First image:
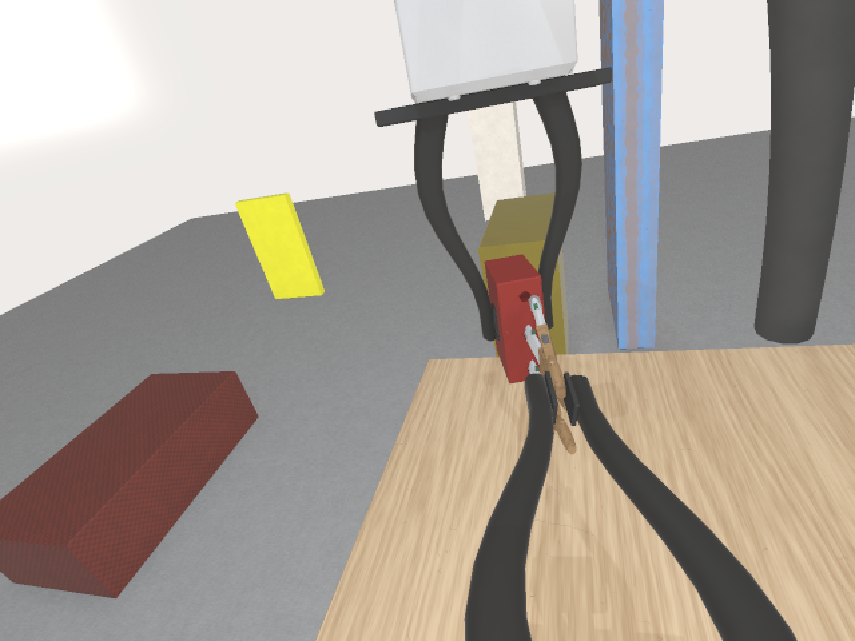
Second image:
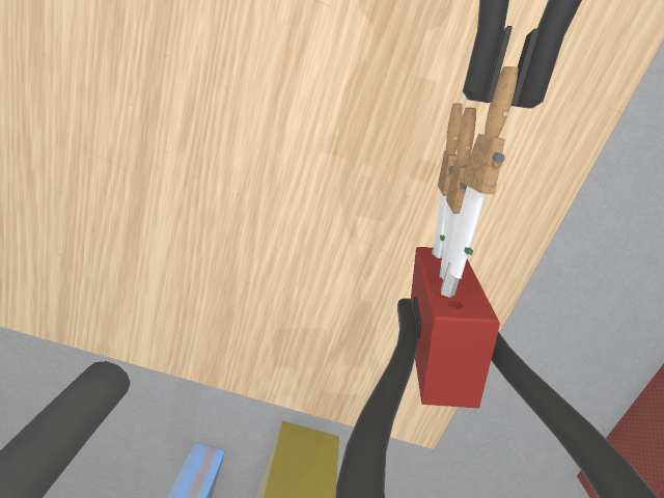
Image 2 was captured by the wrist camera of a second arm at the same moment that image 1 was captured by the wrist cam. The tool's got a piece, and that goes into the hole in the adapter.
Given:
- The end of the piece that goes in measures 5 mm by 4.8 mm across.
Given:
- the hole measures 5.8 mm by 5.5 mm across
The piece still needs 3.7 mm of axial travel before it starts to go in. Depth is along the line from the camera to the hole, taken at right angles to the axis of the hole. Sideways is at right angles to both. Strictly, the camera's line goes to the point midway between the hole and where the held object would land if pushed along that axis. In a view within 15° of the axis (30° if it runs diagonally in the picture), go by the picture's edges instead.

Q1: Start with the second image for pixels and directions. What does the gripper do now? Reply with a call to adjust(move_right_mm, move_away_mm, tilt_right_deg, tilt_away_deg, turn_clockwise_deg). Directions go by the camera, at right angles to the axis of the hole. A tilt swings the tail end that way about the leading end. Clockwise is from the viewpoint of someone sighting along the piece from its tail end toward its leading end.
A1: adjust(3.4, 0.4, -6, -6, 10)
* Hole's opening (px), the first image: (525, 296)
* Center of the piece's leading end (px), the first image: (534, 299)
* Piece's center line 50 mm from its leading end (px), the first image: (550, 356)
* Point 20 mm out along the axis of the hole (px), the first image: (535, 312)
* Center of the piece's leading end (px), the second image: (446, 293)
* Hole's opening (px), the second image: (455, 303)
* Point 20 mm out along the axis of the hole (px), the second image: (464, 253)
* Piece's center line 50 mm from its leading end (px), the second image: (487, 148)
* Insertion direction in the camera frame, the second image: [-0.01, 0.90, 0.43]
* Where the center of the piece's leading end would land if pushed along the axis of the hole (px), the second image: (445, 302)
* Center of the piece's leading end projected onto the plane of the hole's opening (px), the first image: (532, 296)
